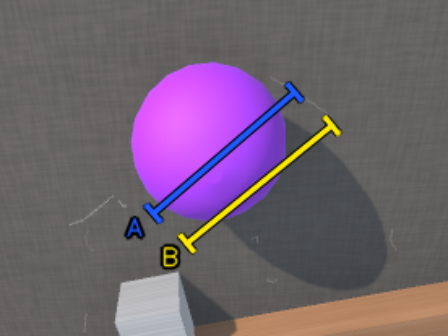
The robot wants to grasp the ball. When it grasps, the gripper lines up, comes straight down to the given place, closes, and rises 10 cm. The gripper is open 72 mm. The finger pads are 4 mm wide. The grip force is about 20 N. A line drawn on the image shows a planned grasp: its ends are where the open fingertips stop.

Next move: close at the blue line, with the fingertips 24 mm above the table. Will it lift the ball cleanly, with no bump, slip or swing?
Yes
